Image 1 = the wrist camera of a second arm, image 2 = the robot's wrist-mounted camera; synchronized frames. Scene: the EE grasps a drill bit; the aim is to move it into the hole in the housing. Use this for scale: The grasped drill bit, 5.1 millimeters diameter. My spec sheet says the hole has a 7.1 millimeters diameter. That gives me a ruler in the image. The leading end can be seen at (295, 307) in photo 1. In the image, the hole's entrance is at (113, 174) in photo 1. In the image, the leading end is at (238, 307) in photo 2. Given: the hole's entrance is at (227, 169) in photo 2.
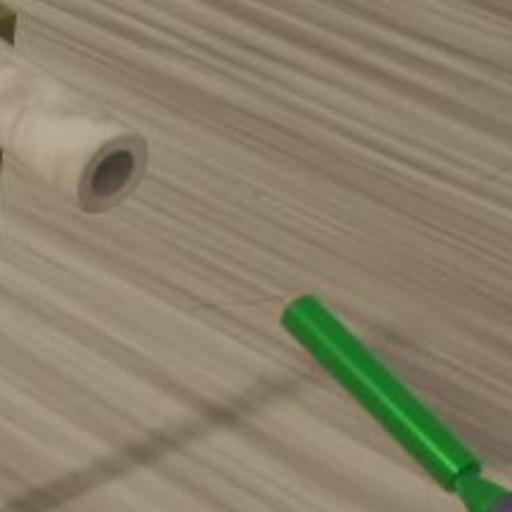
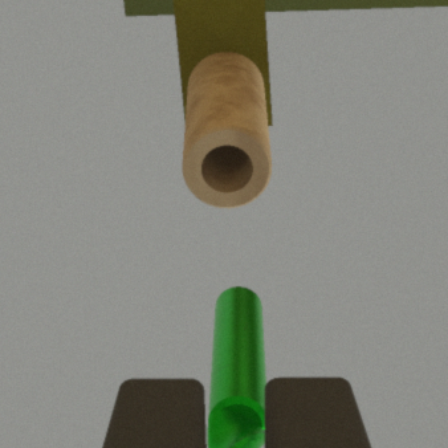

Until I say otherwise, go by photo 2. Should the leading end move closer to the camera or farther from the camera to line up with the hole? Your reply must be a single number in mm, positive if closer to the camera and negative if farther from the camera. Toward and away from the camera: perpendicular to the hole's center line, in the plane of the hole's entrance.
0.5
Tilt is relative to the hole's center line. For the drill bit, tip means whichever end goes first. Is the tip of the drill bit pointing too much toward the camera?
No
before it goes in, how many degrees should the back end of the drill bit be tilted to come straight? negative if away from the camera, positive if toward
-11.0°
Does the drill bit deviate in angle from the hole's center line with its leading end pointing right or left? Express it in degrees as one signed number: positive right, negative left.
0.7
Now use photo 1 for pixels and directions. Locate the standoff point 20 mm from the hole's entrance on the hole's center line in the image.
(211, 244)
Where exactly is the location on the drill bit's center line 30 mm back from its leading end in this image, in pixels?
(464, 478)
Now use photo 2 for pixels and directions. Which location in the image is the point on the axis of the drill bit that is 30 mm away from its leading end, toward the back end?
(238, 425)
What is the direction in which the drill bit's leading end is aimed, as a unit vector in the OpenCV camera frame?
[0.08, -0.24, 0.97]
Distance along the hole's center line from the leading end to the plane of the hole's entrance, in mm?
36.6 mm
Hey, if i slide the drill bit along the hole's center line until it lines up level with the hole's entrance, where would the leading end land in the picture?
(234, 172)
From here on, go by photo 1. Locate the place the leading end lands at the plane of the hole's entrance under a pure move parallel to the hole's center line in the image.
(107, 172)
